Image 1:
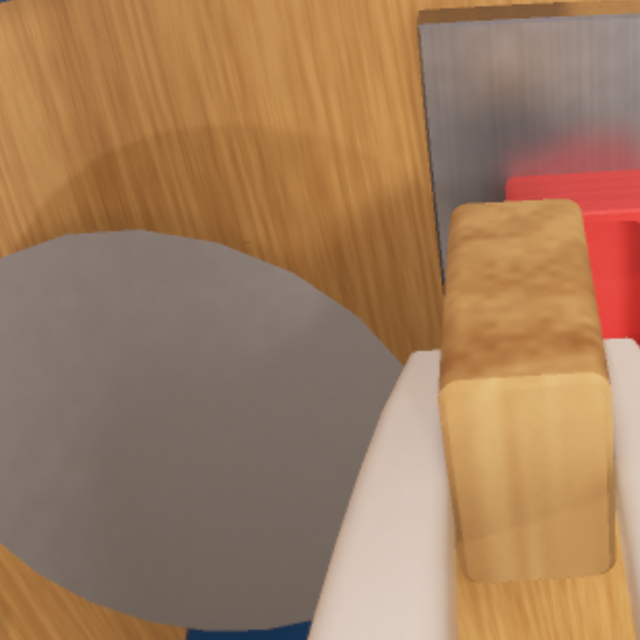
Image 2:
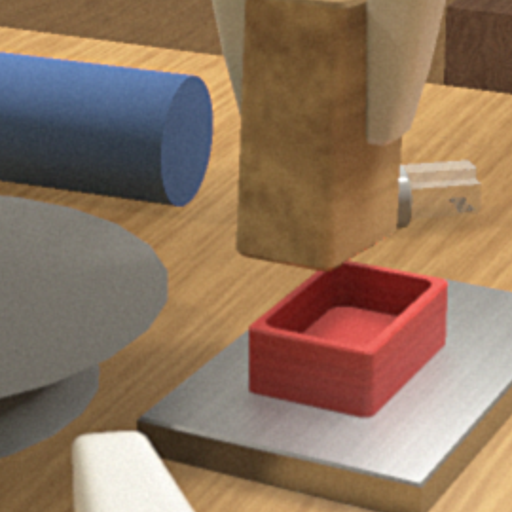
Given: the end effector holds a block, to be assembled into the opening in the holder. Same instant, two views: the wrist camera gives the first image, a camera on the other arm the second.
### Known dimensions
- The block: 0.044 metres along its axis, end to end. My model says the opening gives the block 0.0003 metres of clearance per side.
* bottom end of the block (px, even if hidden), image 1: x=520, y=291
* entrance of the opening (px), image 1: x=587, y=306
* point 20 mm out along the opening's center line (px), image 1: x=600, y=393
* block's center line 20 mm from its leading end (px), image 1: x=524, y=369
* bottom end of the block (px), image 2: x=317, y=244
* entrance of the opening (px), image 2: x=350, y=302
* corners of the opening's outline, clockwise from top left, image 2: x=259, y=325, x=337, y=261, x=437, y=281, x=365, y=347
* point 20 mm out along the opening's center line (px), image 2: x=352, y=189
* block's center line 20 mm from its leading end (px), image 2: x=323, y=129
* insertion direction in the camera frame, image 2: [-0.01, 0.92, 0.39]
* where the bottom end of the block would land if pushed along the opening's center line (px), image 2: x=317, y=275
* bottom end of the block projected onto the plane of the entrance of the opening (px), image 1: x=518, y=268
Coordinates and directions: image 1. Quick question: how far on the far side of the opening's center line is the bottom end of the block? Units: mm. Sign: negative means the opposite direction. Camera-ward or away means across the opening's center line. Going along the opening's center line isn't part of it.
-8
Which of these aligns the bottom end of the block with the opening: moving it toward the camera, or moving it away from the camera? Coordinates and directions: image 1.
away
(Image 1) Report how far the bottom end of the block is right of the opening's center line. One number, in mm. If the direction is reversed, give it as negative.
-9
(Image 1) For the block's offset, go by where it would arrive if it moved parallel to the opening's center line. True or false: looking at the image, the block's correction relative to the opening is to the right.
True
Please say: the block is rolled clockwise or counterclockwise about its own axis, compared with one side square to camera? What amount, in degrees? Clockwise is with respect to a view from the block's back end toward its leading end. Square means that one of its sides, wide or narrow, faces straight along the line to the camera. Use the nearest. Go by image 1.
counterclockwise, 0.6°
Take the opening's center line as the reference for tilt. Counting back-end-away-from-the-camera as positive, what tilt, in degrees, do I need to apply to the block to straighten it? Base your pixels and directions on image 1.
5.9 degrees
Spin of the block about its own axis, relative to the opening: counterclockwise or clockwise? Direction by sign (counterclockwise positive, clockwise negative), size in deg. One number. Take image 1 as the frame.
-0.4
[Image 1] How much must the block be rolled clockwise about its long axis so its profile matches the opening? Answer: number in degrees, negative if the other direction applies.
-0.4
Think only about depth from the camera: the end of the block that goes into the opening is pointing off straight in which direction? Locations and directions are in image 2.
Toward the camera
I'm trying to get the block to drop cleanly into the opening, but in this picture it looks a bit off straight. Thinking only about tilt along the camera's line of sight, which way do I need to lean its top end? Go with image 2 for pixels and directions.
Toward the camera
